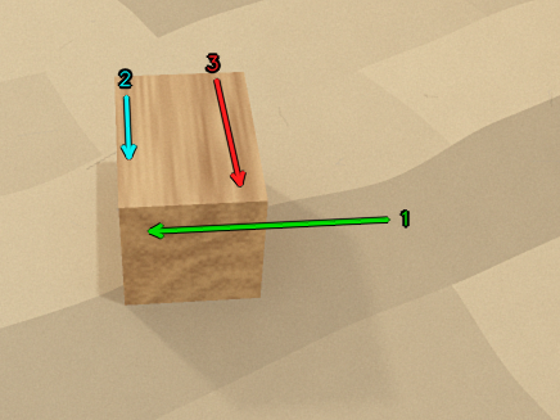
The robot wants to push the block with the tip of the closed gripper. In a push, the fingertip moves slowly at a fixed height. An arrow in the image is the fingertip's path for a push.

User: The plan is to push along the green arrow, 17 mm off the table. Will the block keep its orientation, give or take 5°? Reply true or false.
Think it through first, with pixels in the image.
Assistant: The push goes from (387, 219) to (150, 231).
In the image, it goes mostly left.
The center of mass is at (186, 185). Projected to the push's height, it's at (186, 191).
The push's line passes below the center of mass.
Pushing left, below the center of mass, turns it clockwise.
Answer: false
